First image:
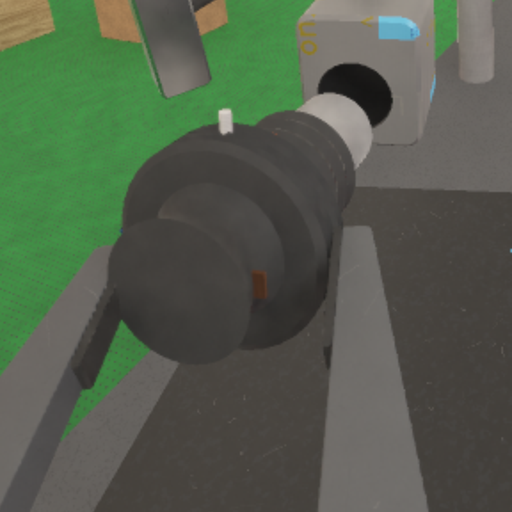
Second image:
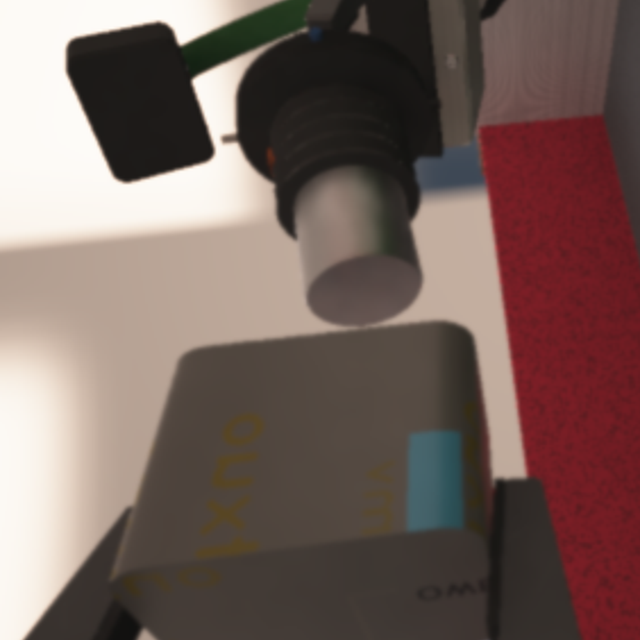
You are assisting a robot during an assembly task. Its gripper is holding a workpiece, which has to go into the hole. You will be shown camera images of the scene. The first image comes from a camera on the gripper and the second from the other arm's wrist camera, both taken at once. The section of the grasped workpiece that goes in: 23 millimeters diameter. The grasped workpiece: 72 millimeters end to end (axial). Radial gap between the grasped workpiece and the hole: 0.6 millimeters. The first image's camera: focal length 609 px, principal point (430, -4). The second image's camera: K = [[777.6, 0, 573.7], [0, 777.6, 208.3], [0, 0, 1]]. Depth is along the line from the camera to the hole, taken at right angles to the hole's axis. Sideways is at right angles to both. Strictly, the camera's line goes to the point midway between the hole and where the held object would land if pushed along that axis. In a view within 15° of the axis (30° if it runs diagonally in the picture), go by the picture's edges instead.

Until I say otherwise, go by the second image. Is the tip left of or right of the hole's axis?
left

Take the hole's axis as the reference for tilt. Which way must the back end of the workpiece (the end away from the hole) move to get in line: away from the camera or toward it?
Away from the camera

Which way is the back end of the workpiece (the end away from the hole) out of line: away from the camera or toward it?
Toward it

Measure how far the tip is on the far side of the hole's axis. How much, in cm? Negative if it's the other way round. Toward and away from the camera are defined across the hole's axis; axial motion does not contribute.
0.1
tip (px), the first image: (335, 130)
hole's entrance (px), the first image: (354, 97)
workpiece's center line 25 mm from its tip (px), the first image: (296, 170)
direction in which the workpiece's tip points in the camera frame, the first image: [0.23, -0.18, 0.96]
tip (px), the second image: (365, 292)
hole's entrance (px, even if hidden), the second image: (374, 391)
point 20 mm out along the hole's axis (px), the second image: (380, 304)
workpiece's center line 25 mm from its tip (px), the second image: (350, 203)
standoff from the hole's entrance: 2.4 cm
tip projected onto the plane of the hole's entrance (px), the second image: (356, 395)
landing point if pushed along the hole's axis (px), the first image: (355, 88)
